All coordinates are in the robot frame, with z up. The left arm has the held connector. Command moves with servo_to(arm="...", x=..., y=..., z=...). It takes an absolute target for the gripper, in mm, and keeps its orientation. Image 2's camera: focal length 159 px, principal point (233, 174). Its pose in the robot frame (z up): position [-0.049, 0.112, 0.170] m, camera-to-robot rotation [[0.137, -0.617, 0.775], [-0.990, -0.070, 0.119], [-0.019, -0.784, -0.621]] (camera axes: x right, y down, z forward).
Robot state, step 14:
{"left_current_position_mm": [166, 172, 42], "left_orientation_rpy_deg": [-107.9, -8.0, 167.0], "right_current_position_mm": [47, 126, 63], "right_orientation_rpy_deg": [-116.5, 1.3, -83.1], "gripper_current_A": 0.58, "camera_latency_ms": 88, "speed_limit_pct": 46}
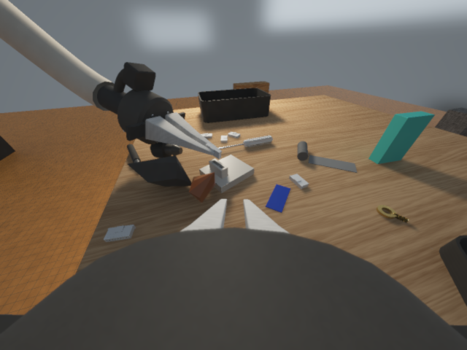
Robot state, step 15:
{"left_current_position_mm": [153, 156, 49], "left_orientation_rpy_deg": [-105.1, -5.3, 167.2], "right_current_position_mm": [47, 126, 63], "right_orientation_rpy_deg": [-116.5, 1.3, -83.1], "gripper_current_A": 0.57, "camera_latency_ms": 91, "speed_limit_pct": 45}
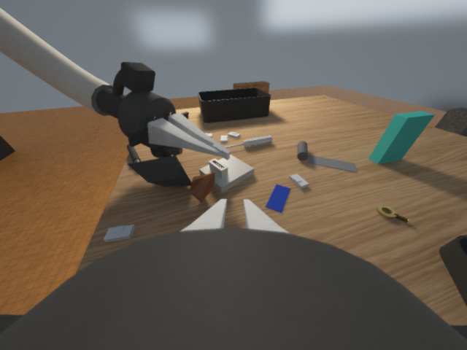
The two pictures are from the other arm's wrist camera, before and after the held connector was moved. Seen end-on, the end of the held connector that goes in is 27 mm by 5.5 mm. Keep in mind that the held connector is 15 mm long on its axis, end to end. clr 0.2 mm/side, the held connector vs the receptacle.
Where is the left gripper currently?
[153, 156, 49]
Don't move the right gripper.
servo_to(arm="right", x=47, y=126, z=63)
